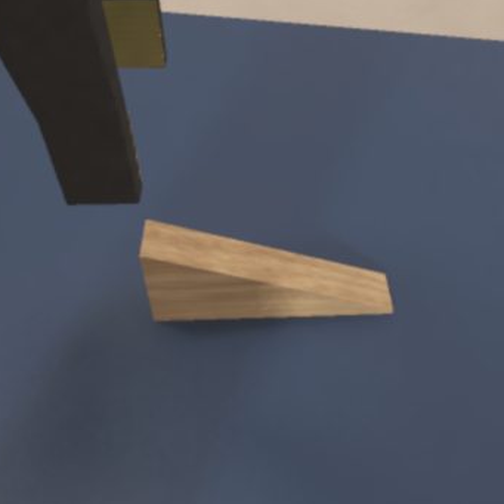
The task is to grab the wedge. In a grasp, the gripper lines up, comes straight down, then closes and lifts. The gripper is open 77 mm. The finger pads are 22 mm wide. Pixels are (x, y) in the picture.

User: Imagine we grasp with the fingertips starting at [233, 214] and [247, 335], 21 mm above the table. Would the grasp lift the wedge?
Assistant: Yes.
